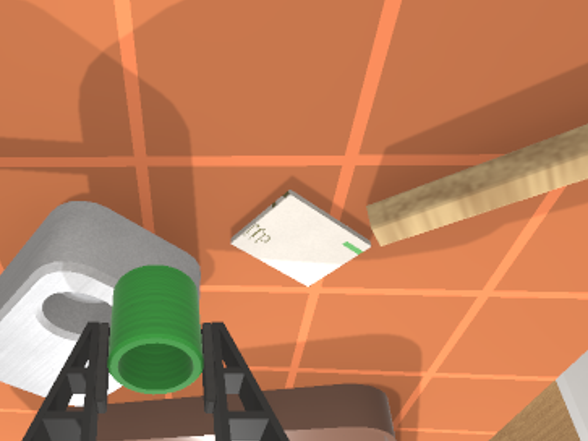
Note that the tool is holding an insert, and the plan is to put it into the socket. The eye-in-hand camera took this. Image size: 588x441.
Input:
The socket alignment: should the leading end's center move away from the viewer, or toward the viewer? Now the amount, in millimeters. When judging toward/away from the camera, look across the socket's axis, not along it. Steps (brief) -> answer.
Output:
Leading end at [155, 296], socket at [78, 318]
Gap along the axis ≈ 4.9 mm
Pushed straight in, it lands at [157, 281]
Its miss has a component of 48.9 px toward the viewer
Scale that way ≈ 2.14 px/mm
Offset = 48.9 / 2.14 = 22.9 mm
=> 22.9 mm away
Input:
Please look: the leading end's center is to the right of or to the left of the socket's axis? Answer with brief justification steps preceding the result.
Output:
Leading end at [155, 296], socket at [78, 318]
Gap along the axis ≈ 4.9 mm
Pushed straight in, it lands at [157, 281]
Its miss has a component of 71.4 px to the right
Scale that way ≈ 3.68 px/mm
Offset = 71.4 / 3.68 = 19.4 mm
=> right
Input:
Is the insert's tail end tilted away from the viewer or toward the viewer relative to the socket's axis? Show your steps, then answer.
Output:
If it were straight, the insert would be seen about 53° from end-on
It's seen about 44° from end-on
Its tail end leans 53 - 44 = 9° toward the viewer, so its leading end points away from the viewer
=> toward
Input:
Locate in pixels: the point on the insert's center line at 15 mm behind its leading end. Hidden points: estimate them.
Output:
[155, 342]
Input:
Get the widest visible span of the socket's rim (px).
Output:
76
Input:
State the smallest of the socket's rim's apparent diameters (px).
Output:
42
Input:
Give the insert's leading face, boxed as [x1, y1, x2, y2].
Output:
[113, 264, 197, 325]
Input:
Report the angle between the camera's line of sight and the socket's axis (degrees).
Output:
57
